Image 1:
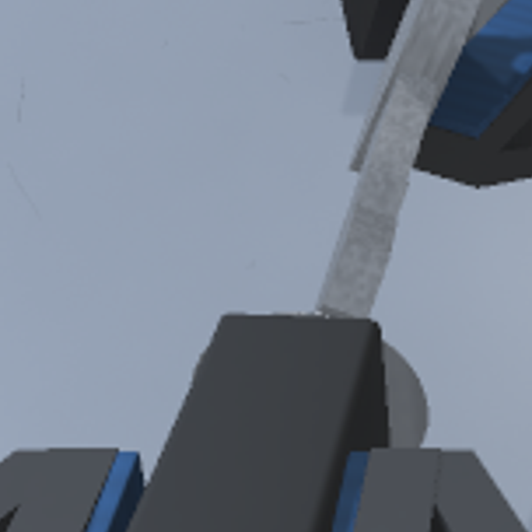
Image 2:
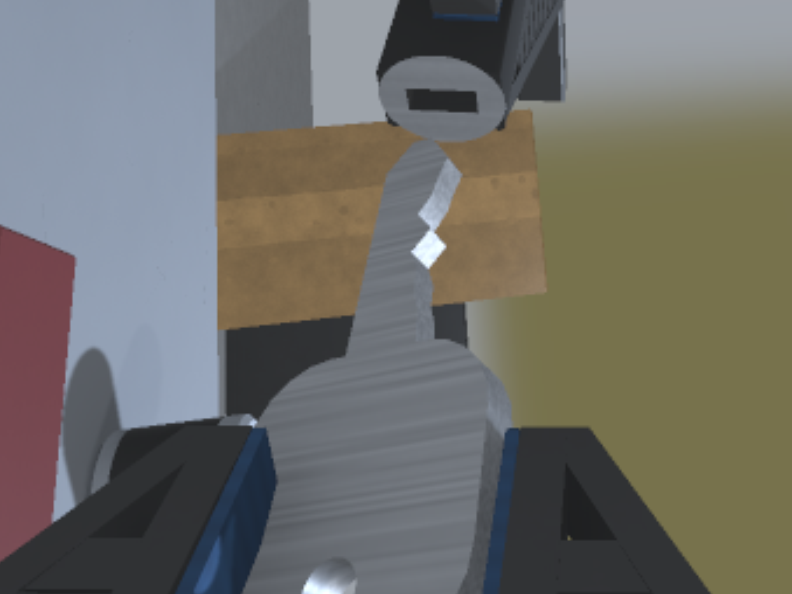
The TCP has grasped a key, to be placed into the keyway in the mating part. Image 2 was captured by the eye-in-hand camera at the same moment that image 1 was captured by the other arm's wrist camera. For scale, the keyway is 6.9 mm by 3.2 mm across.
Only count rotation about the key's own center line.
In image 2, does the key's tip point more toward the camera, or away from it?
away
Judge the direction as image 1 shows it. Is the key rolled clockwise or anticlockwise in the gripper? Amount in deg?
22 deg clockwise
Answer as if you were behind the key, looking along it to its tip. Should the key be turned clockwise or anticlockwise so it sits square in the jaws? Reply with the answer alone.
clockwise
